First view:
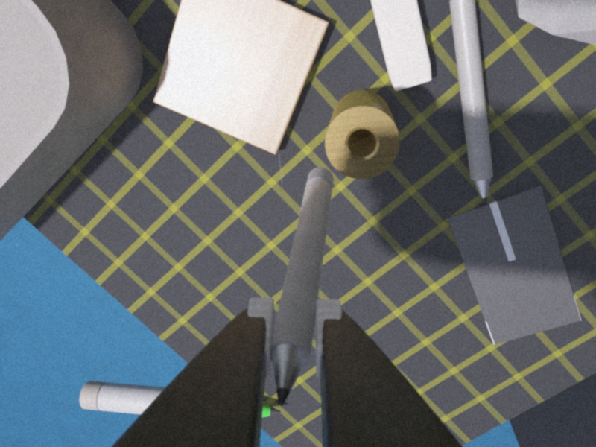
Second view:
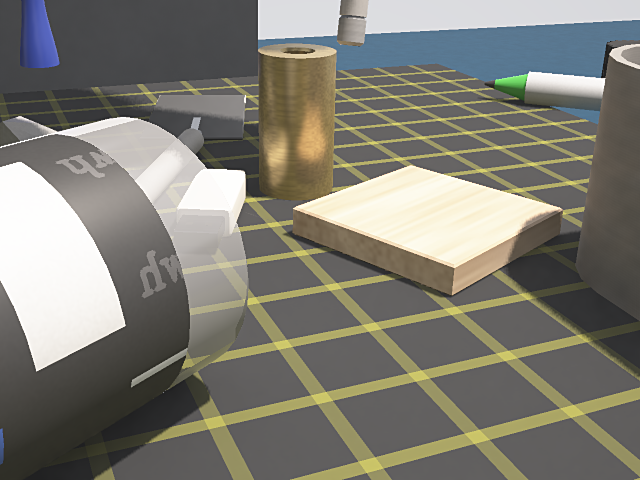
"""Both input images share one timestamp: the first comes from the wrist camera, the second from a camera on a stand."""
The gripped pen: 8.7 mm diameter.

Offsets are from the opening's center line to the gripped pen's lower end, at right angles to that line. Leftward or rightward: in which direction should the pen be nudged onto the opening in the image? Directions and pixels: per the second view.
Leftward
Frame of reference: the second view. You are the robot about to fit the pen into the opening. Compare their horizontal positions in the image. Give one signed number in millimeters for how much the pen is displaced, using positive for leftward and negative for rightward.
-16.3 mm
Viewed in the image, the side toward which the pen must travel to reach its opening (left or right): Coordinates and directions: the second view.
Left
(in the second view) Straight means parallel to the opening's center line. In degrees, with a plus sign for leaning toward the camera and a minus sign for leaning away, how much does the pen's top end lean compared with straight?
-11.1°
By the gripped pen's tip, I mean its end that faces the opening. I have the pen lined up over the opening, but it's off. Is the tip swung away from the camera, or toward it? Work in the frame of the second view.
Toward the camera.
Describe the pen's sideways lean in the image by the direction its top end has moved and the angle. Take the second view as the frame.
Right, 4.6°
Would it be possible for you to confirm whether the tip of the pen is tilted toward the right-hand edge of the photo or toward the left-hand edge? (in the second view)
It is tilted toward the left-hand edge.
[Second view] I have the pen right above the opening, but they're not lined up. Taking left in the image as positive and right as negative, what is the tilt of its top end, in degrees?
-4.6°
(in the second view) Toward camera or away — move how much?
6.4 mm toward the camera.
